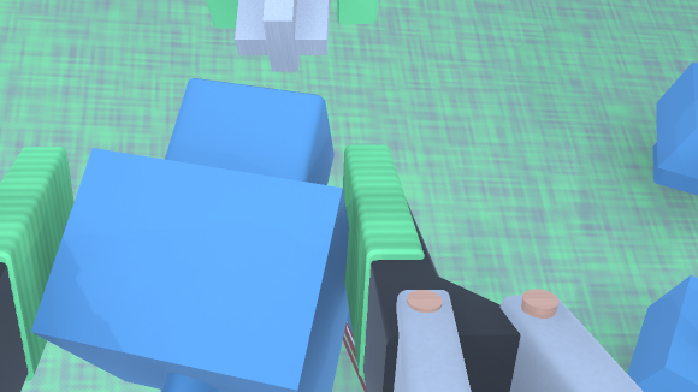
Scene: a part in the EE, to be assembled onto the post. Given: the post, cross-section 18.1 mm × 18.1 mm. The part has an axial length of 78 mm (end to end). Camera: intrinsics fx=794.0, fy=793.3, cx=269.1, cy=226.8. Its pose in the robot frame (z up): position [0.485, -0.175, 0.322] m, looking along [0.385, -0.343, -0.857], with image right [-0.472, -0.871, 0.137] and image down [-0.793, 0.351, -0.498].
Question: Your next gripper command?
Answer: Tilt the part's tail end 9° right, pivoting on its leading end. Twist it 3° clockwise, as seen from its tail end. Shift the part 2.2 mm right and 5.9 mm toward the camera. Then slide it straight on.

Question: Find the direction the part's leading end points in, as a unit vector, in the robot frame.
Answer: [0.74, -0.63, 0.23]

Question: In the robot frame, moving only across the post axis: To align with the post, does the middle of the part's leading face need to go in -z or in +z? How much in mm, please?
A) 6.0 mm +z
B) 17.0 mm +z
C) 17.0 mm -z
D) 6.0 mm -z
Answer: A

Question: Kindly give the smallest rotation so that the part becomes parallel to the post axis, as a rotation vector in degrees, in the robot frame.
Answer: [0, 3, 9]

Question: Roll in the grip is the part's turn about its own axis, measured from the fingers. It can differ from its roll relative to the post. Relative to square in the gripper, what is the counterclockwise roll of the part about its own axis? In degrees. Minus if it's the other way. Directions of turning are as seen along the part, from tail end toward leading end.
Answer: 9

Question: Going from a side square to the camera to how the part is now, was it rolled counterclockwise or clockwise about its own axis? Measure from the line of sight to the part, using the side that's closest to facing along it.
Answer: counterclockwise
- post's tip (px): [281, 47]
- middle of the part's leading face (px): [265, 119]
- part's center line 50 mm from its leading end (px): [201, 362]
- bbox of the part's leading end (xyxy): [186, 76, 335, 157]
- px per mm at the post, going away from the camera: 2.8
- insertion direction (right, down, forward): [0.07, -0.94, 0.34]
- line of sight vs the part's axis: 65°
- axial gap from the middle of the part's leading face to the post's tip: 13.1 mm
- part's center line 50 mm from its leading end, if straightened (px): [245, 368]
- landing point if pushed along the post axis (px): [269, 62]
